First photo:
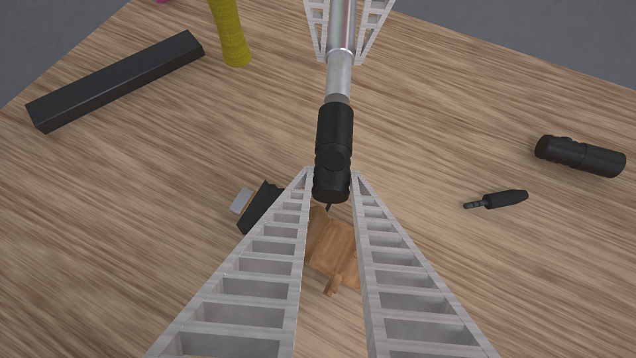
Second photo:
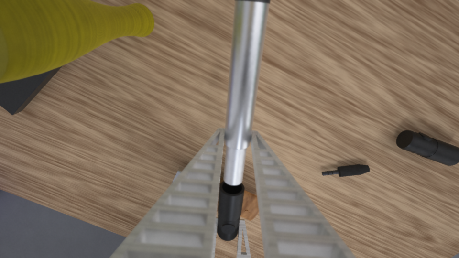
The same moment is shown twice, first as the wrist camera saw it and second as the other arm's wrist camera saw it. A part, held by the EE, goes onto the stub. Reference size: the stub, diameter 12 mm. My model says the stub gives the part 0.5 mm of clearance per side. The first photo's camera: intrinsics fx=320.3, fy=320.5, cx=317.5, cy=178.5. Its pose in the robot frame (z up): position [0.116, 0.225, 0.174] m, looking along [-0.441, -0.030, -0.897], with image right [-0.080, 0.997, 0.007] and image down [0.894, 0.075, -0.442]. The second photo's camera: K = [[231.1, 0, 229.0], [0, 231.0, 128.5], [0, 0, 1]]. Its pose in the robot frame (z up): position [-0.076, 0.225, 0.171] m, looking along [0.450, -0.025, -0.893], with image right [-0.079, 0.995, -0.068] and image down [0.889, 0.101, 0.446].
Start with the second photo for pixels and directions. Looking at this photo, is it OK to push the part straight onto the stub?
Yes. It's lined up and straight, so slide it straight on.
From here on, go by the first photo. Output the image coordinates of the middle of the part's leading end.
[336, 112]
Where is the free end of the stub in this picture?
[336, 101]
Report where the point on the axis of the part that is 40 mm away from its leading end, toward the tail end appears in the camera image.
[330, 192]
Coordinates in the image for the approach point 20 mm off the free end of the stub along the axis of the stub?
[334, 137]
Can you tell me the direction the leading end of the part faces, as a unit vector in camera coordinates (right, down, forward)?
[0.08, -0.89, 0.44]
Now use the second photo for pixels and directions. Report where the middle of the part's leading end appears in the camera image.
[232, 187]
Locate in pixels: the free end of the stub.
[233, 179]
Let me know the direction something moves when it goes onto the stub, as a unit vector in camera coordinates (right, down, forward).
[0.08, -0.89, -0.45]
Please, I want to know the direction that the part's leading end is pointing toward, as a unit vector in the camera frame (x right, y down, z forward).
[0.08, -0.89, -0.45]
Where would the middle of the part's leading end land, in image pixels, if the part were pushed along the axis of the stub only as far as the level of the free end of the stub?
[233, 179]
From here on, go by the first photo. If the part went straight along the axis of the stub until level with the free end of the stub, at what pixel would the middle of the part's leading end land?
[336, 101]
